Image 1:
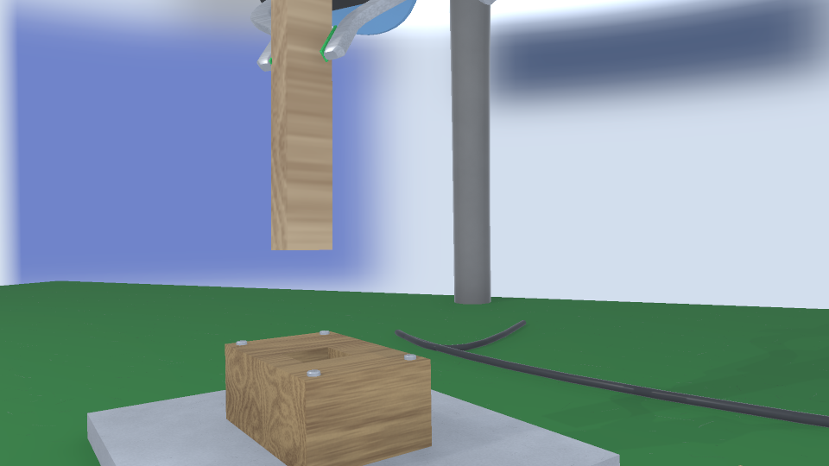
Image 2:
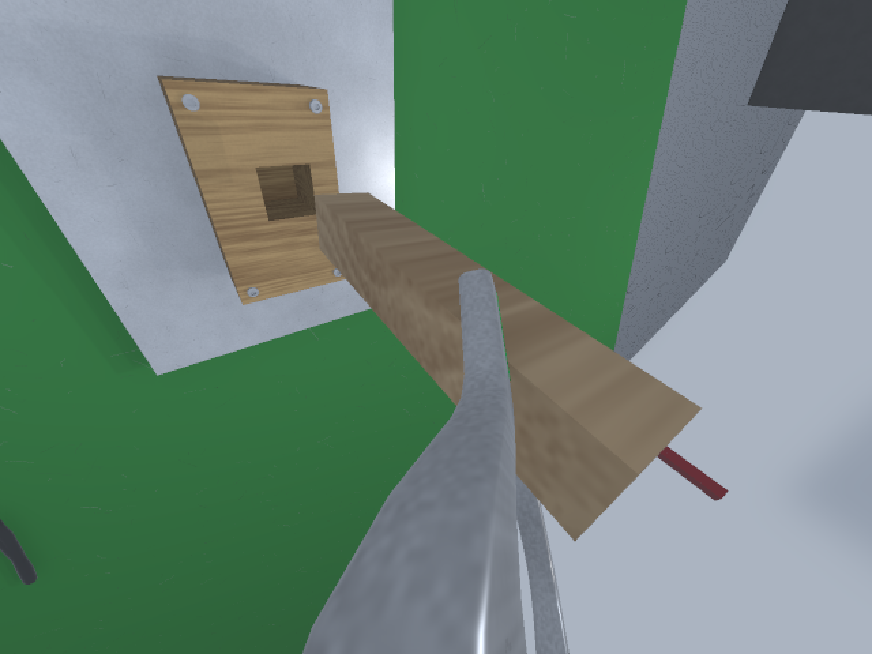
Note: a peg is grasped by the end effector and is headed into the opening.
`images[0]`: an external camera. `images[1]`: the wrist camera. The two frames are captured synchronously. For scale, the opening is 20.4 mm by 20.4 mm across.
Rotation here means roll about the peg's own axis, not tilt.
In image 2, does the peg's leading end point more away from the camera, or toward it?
Away

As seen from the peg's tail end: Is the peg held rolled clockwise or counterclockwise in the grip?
Clockwise
